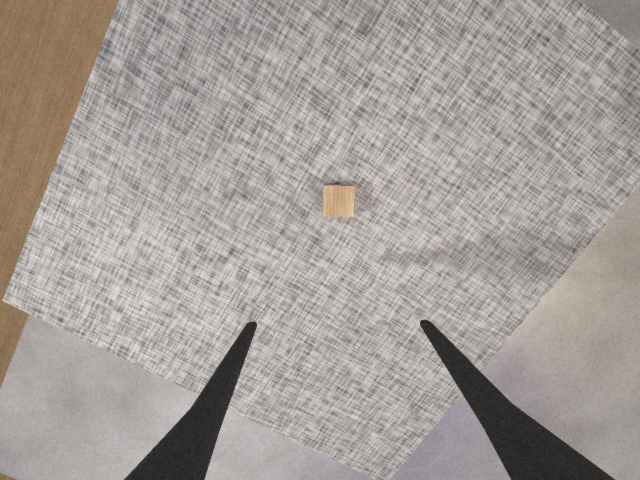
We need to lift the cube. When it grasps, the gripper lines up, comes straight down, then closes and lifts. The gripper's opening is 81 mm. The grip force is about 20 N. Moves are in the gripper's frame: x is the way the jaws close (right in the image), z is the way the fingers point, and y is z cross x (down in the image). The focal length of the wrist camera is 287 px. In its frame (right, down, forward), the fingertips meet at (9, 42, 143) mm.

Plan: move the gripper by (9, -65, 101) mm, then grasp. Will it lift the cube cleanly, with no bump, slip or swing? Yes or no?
No

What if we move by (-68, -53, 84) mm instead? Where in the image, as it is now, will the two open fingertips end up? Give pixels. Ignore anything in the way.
(184, 200) and (293, 200)

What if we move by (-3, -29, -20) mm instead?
(236, 285) and (434, 283)

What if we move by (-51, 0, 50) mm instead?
(195, 286) and (317, 285)
